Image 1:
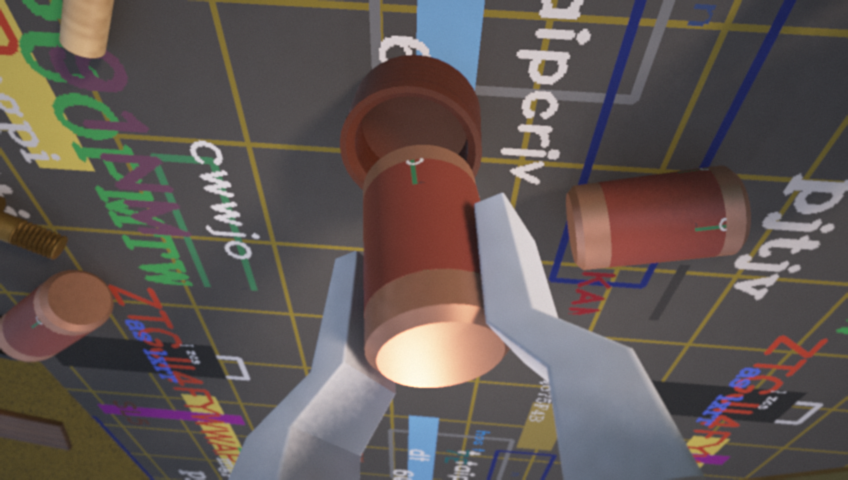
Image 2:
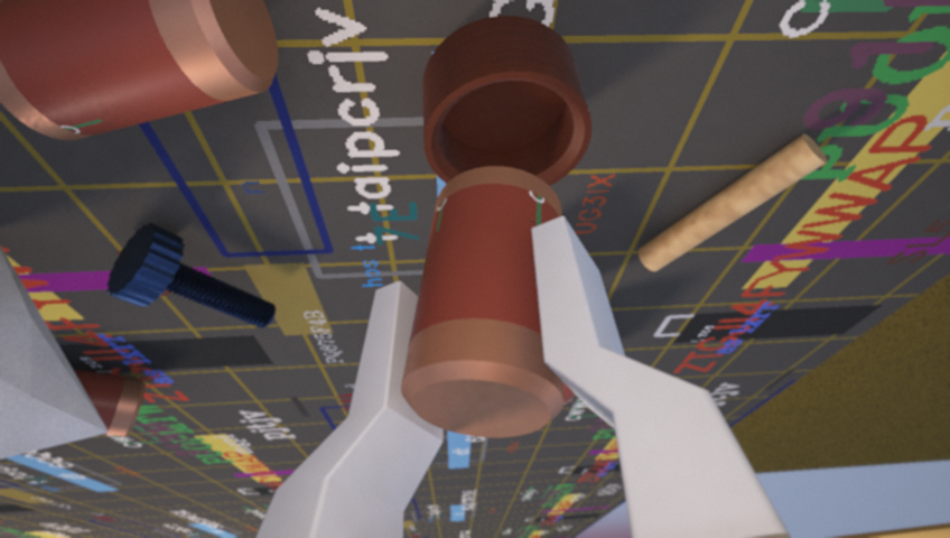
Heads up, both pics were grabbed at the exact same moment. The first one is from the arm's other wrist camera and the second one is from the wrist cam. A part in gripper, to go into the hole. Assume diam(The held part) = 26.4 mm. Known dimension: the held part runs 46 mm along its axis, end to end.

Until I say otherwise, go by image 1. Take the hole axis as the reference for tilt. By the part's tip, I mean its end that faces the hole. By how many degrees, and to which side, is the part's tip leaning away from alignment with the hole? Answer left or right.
10 degrees, left

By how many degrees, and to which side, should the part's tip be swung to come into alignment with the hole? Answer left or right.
10 degrees, right

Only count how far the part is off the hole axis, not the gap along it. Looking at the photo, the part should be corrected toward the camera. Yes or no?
No

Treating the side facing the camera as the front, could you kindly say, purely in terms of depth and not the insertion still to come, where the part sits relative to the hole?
In front of it

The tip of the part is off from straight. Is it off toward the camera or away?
toward

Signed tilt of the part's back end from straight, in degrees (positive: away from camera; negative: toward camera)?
+3°

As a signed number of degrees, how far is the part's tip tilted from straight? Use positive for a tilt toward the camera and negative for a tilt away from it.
+3°

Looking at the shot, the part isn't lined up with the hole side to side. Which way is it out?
Right
